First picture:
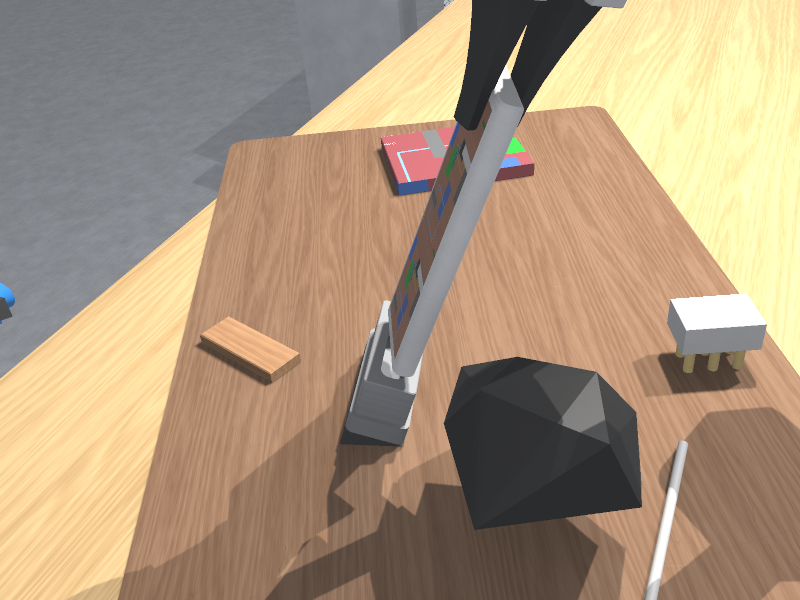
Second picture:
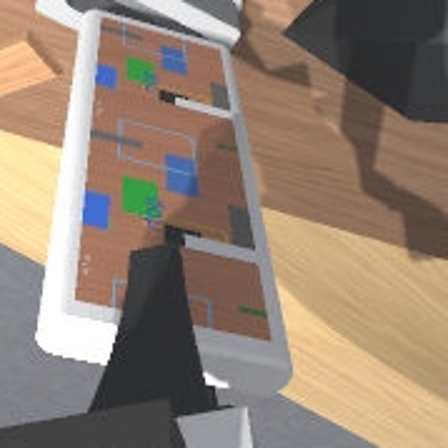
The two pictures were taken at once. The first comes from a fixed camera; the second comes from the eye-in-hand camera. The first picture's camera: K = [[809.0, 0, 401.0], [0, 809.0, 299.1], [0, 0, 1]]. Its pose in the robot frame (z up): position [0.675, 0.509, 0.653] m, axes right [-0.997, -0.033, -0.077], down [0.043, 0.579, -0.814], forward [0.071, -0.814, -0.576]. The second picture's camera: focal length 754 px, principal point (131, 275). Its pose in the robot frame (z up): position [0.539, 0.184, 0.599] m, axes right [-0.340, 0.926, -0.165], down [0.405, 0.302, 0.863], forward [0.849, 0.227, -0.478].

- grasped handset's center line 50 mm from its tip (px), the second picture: (159, 126)
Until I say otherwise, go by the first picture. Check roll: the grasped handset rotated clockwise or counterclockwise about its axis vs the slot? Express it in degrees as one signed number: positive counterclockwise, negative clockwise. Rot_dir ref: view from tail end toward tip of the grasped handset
11
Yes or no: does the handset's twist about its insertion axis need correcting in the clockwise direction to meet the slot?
Yes
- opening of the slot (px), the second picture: (138, 21)
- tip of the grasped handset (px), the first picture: (399, 342)
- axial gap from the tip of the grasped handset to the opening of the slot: 6 mm
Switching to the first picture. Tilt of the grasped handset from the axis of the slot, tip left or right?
left
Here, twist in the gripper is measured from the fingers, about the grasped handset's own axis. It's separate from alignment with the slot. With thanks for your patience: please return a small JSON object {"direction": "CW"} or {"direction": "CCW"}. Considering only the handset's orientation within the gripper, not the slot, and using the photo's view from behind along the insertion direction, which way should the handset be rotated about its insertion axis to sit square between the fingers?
{"direction": "CCW"}
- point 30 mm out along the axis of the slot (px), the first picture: (415, 293)
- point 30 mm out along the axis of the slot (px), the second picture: (136, 71)
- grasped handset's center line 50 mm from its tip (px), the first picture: (434, 254)
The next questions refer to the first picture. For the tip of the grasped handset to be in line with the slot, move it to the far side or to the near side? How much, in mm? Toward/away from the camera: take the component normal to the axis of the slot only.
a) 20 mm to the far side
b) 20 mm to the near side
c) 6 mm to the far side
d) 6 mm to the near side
c
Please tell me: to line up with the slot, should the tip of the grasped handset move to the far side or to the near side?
far side
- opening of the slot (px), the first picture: (399, 343)
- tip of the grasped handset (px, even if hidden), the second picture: (156, 41)
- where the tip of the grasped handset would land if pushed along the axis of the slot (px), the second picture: (156, 31)
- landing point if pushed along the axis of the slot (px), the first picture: (396, 352)
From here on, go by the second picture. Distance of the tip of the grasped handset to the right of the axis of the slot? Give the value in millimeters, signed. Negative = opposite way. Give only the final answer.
6
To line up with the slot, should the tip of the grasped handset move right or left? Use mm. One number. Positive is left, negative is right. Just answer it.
6
